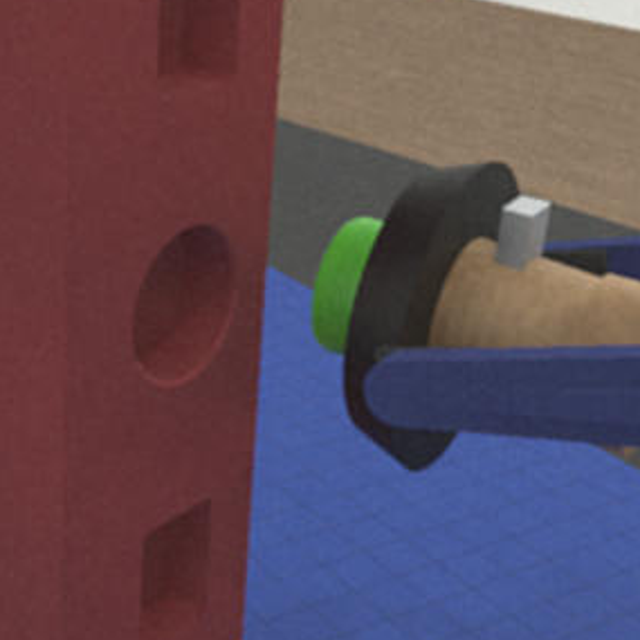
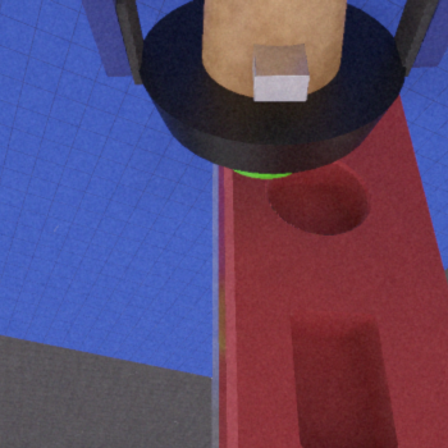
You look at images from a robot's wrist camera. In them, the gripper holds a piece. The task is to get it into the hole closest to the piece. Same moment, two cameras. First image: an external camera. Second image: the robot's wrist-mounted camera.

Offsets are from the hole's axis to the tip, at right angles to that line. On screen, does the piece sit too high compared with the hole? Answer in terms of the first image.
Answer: Yes

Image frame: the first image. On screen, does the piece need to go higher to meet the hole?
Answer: No

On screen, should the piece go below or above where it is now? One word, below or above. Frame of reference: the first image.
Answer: below

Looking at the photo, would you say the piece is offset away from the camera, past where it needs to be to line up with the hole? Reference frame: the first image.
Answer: Yes

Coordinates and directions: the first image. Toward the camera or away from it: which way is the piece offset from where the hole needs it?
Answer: Away

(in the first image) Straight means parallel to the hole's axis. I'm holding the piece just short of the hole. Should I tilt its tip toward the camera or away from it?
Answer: Away from the camera.

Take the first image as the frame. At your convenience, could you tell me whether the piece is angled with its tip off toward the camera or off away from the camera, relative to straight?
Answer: Toward
